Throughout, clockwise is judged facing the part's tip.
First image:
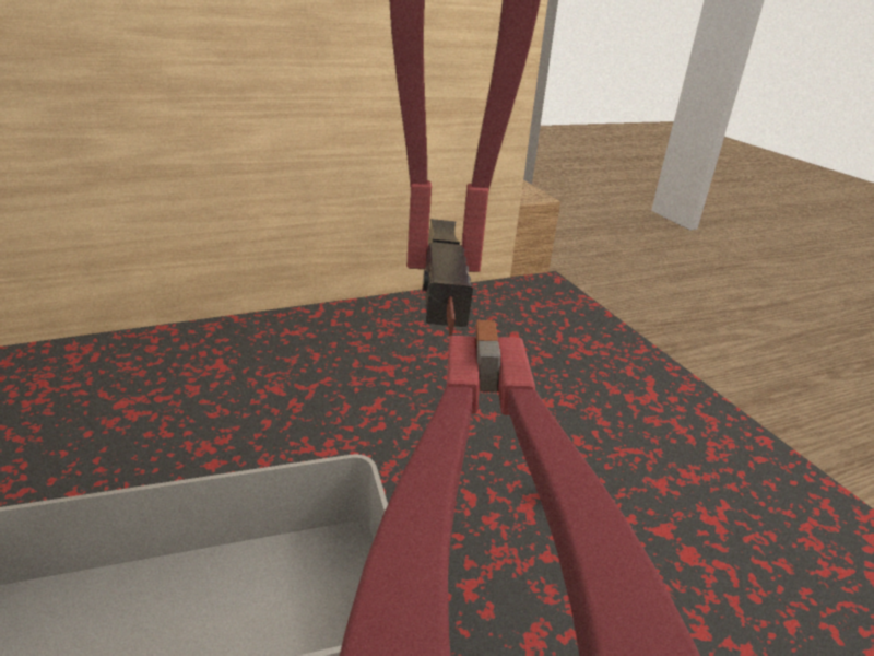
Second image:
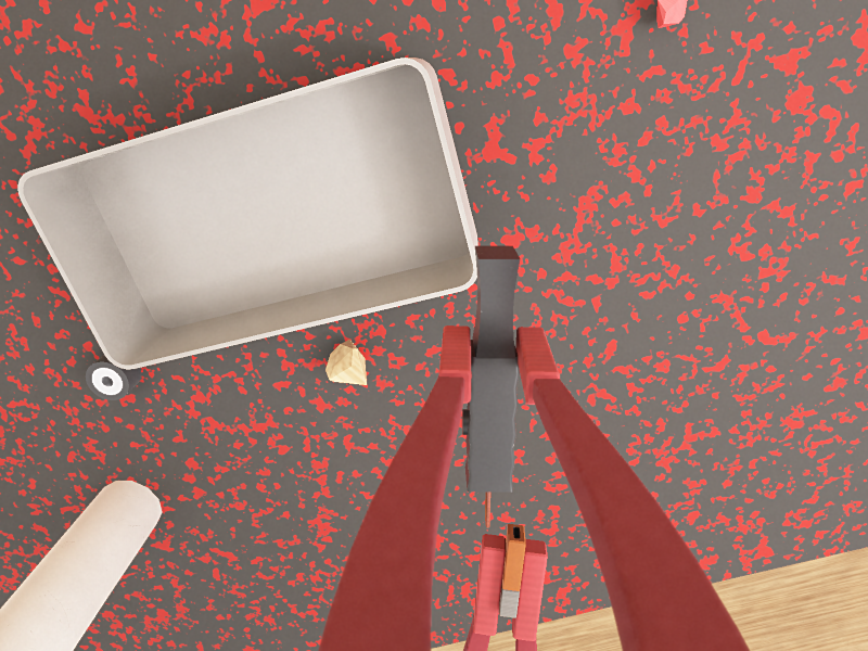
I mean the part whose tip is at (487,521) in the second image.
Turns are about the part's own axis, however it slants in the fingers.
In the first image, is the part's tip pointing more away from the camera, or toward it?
toward
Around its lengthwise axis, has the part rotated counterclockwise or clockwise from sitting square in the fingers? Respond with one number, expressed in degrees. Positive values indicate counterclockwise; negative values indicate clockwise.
-3
